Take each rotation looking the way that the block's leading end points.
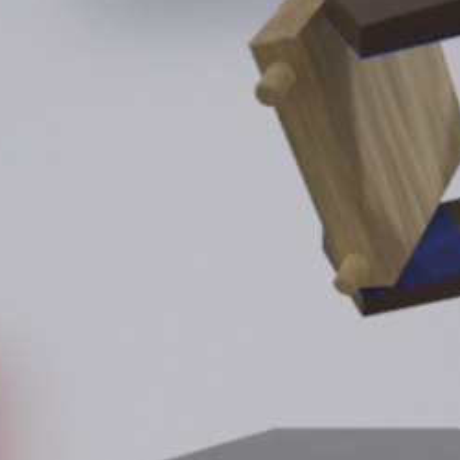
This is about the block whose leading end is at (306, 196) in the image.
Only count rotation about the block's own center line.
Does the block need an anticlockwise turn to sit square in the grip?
Yes
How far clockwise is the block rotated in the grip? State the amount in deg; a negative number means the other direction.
19
